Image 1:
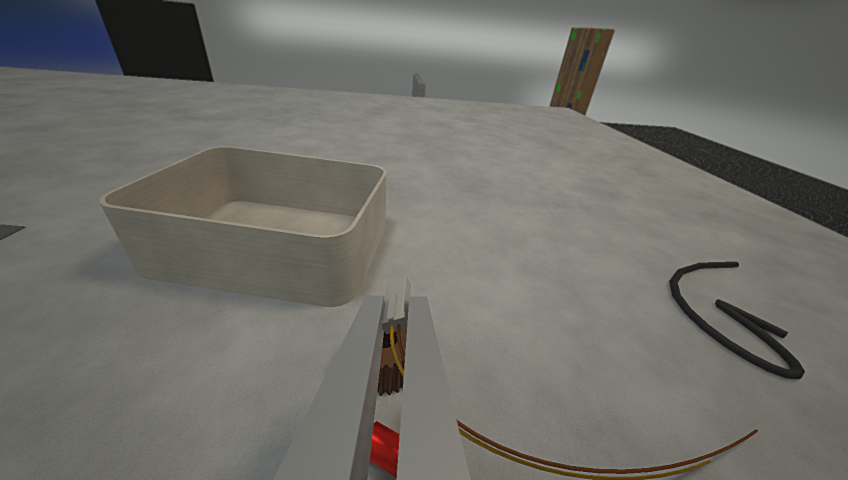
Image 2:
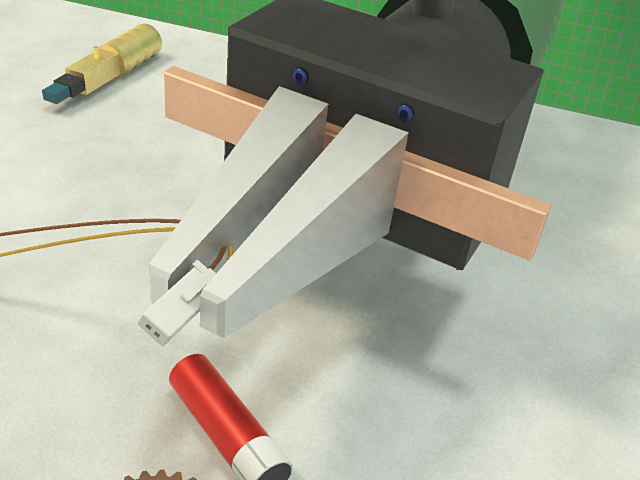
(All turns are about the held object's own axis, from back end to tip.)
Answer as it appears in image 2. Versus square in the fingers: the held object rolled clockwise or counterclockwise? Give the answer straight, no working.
Clockwise
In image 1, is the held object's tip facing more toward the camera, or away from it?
Away
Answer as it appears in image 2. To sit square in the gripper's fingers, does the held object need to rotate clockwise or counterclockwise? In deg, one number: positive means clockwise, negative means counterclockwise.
-25
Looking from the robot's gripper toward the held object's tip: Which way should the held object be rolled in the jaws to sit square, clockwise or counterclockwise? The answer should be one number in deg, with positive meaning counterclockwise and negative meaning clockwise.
-25
